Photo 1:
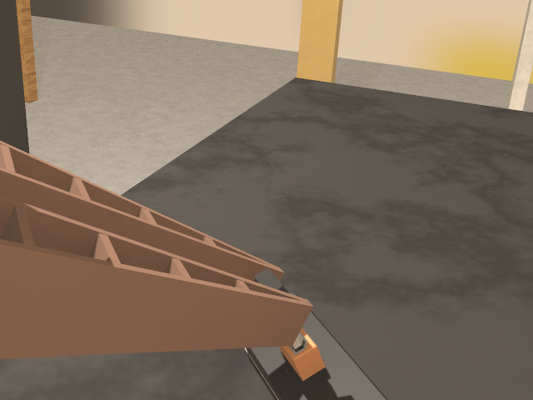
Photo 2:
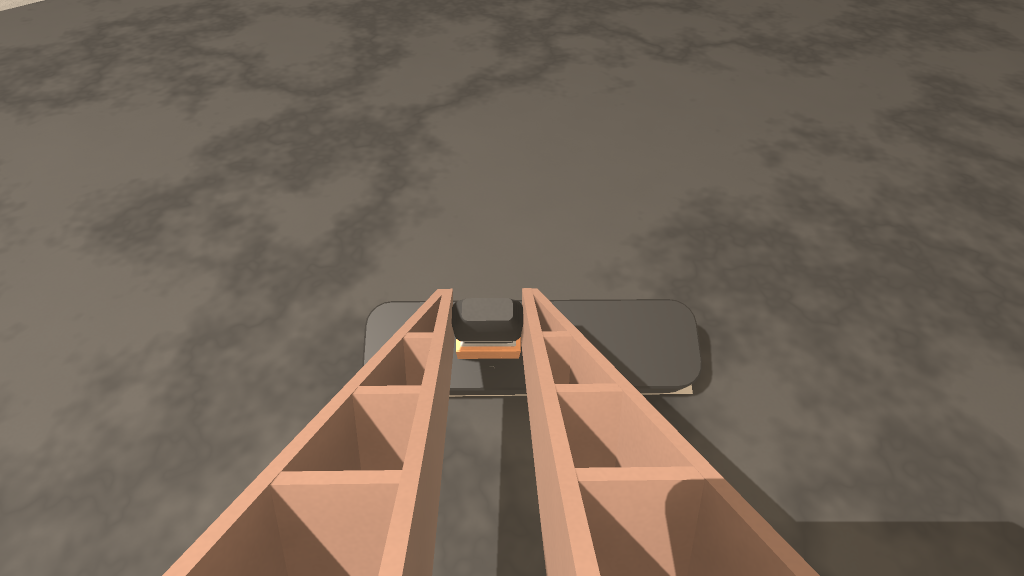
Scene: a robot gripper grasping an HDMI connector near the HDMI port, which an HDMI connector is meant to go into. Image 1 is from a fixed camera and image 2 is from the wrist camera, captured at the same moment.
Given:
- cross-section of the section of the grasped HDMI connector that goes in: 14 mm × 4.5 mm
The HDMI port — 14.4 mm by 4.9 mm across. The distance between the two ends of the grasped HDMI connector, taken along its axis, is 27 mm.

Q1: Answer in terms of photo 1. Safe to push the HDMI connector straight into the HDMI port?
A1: Yes. It's lined up and straight, so slide it straight in.

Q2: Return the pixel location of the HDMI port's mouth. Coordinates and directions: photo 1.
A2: (293, 337)

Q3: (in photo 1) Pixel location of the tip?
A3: (291, 335)

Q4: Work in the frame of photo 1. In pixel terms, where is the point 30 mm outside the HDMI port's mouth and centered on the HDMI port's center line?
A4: (266, 276)

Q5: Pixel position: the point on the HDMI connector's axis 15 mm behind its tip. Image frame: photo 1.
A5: (278, 305)

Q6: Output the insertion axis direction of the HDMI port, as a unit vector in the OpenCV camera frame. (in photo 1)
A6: [0.32, 0.79, 0.53]

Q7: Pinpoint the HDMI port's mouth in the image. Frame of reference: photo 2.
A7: (488, 335)

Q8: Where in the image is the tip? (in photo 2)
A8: (487, 334)

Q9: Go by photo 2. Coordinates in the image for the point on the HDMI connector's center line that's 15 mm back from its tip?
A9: (487, 321)

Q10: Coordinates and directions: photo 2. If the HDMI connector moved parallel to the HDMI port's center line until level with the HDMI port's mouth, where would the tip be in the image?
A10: (487, 335)

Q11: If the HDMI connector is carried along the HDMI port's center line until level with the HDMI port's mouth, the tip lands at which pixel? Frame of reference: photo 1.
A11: (292, 337)
